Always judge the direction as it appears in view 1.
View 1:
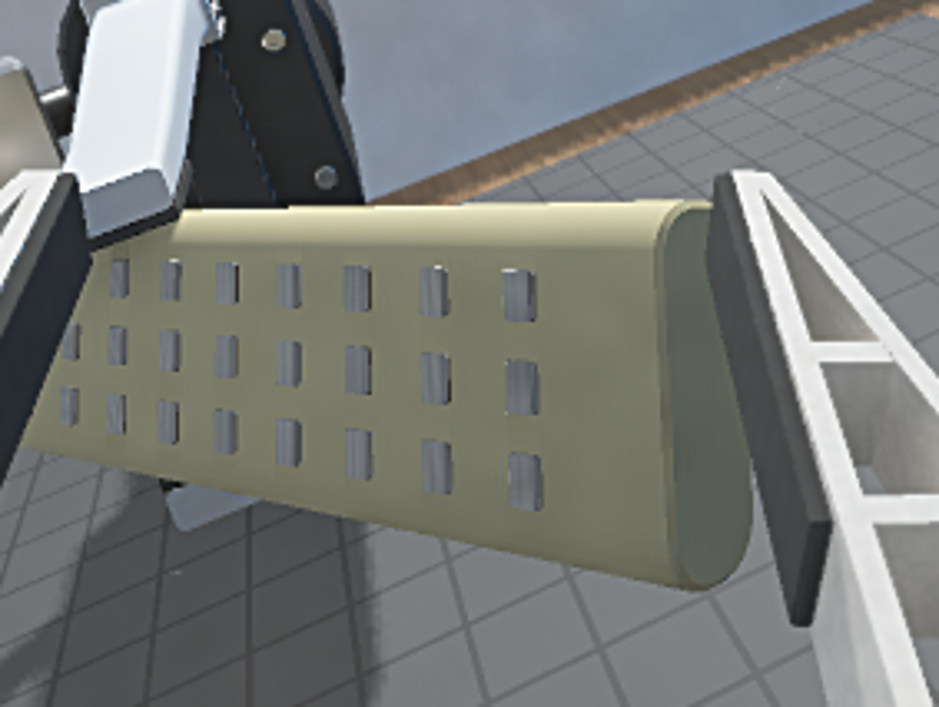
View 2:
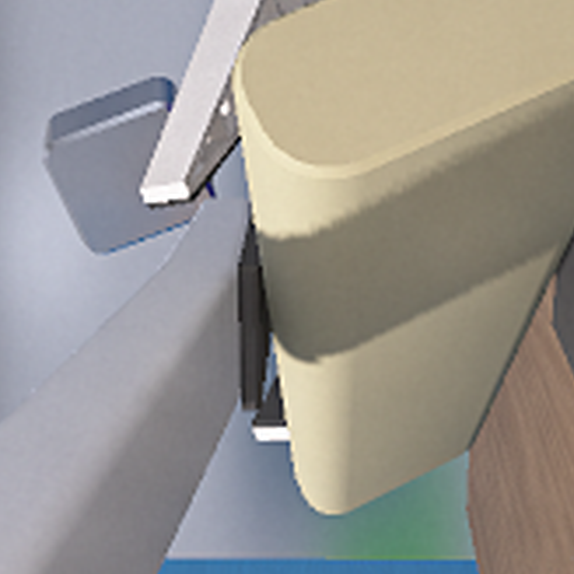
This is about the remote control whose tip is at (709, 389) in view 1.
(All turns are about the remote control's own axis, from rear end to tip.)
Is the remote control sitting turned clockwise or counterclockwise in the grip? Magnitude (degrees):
clockwise, 26 degrees

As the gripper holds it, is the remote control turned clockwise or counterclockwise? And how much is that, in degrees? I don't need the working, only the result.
clockwise, 26 degrees
